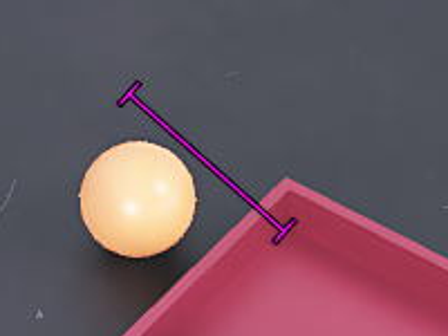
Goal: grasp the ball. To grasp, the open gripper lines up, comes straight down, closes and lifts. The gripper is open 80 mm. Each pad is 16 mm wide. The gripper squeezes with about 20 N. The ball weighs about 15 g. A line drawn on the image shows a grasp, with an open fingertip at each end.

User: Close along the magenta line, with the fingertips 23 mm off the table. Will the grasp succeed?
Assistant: No.
